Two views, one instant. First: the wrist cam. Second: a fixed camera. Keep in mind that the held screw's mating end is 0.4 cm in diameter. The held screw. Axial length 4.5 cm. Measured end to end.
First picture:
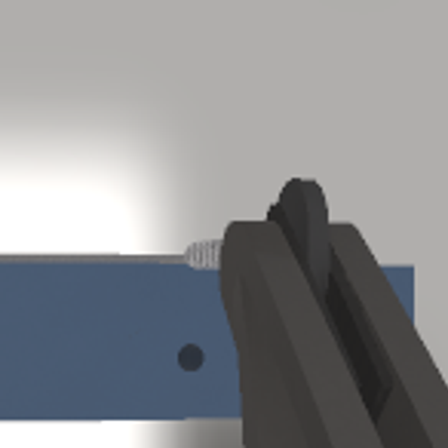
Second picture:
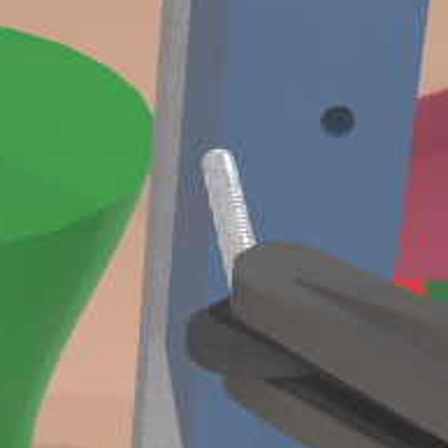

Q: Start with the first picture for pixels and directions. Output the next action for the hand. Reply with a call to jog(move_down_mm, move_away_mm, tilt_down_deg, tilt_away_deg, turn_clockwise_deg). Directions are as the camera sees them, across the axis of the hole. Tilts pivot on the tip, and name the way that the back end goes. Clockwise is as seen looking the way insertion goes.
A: jog(15.4, 2.7, 0, 0, 0)
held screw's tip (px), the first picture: [196, 255]
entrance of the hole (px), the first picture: [190, 357]
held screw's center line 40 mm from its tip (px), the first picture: [301, 247]
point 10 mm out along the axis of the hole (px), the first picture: [211, 362]
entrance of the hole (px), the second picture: [337, 121]
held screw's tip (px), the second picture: [218, 162]
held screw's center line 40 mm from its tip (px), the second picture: [260, 342]
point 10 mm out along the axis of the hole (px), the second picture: [350, 160]
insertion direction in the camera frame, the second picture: [-0.15, -0.51, 0.85]
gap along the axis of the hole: 7.8 mm
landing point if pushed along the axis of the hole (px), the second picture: [210, 131]
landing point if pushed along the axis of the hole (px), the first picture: [181, 256]
